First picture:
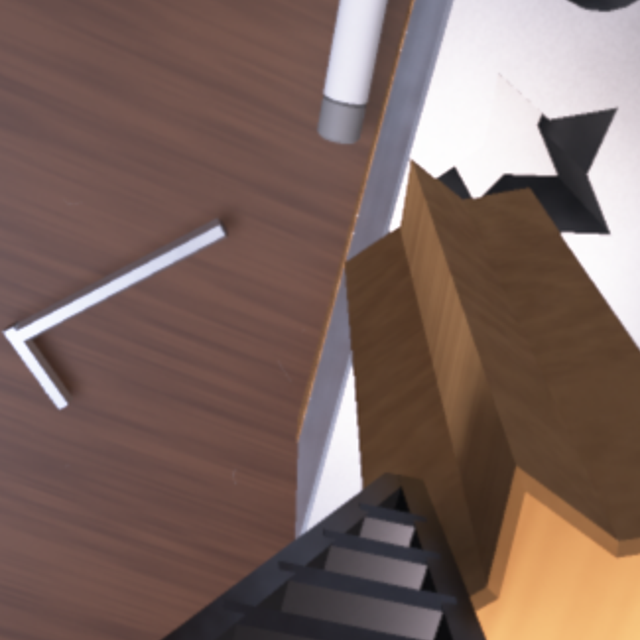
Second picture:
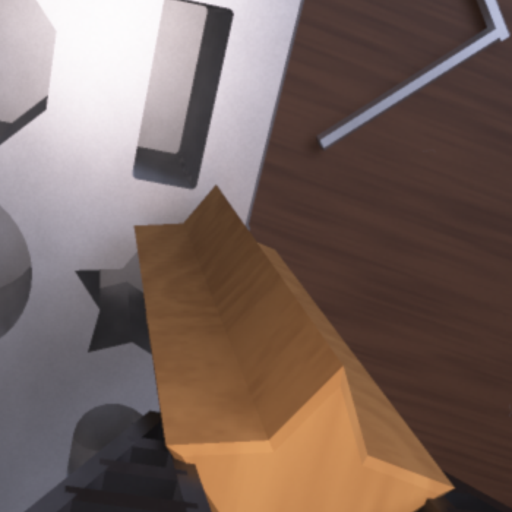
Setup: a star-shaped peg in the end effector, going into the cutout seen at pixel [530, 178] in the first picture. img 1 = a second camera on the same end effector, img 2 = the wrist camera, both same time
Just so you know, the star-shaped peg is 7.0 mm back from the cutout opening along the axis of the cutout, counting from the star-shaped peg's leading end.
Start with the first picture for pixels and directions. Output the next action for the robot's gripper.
Shift the star-shaped peg 18 mm to the right and 14 mm toward the top of the picture. Then slide it straight in.
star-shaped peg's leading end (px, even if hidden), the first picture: [445, 253]
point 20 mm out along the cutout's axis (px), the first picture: [546, 198]
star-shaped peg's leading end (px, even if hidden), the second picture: [199, 259]
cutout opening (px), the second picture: [139, 304]
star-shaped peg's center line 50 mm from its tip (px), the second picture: [220, 310]
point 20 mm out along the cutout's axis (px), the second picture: [142, 326]
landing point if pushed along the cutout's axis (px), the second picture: [197, 253]
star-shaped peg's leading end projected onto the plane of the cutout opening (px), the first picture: [442, 245]
